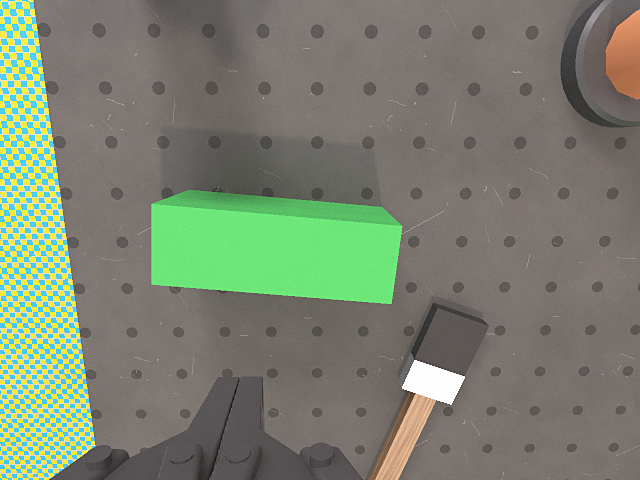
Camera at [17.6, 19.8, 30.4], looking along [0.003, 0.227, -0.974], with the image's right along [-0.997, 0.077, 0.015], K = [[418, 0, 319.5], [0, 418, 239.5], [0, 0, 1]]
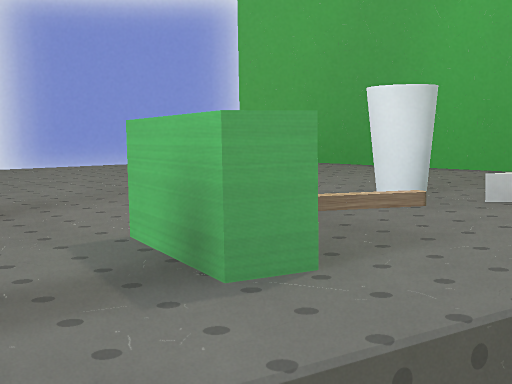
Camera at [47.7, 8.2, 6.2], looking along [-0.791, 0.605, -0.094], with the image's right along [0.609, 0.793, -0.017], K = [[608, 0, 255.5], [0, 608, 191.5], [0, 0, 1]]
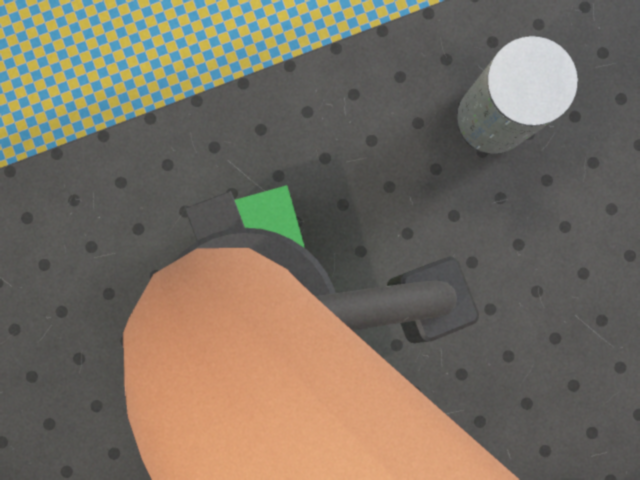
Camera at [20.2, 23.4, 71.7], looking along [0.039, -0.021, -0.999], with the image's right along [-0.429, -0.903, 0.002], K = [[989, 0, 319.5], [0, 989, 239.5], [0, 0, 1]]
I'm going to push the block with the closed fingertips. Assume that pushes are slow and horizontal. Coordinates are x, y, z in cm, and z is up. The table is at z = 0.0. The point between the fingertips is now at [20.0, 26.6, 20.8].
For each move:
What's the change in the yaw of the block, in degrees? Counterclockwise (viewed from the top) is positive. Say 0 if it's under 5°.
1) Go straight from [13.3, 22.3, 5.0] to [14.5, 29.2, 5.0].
-37
